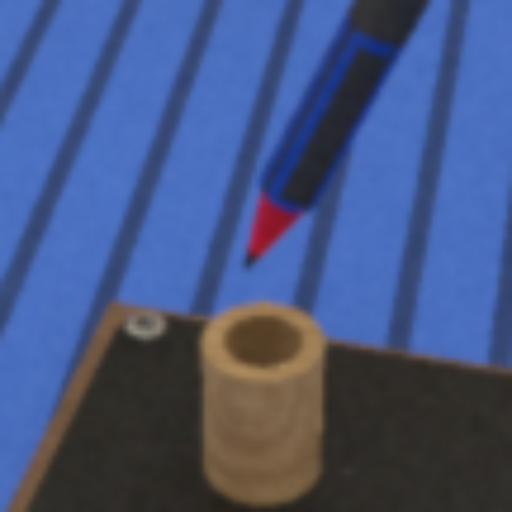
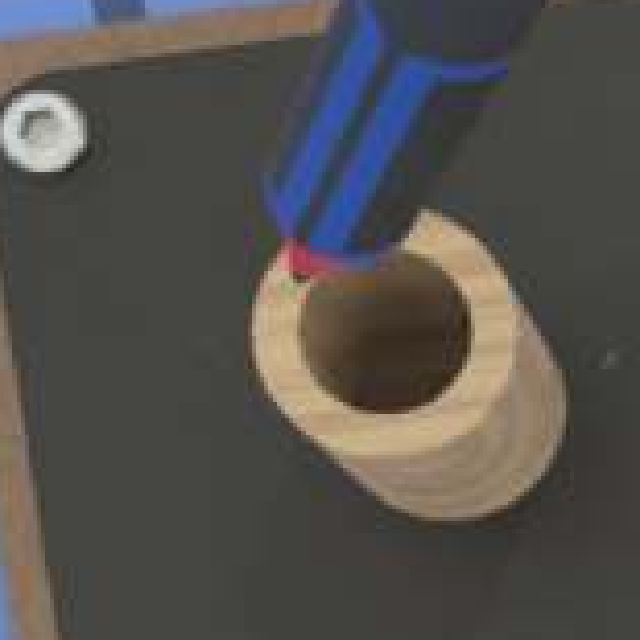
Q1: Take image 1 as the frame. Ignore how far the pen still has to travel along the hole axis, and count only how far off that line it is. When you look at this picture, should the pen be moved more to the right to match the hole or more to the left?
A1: right

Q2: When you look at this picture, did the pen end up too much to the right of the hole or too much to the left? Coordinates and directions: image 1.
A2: left

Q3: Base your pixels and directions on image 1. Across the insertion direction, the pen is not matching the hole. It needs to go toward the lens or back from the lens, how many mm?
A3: Toward the lens, 2 mm.

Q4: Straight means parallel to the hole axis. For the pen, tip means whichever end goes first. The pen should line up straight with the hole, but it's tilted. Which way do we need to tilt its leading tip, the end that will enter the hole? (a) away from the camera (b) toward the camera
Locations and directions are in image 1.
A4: b

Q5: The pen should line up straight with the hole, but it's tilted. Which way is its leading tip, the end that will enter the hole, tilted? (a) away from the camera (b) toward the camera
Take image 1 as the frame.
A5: a

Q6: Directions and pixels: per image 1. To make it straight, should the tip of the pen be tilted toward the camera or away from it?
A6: The tip should be tilted 5° toward the camera.

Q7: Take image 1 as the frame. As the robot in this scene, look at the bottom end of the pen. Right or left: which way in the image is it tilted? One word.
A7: left

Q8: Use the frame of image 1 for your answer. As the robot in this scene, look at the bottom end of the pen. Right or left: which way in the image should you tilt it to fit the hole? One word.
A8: right

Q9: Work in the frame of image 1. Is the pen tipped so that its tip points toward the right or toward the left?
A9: Its tip points toward the left.
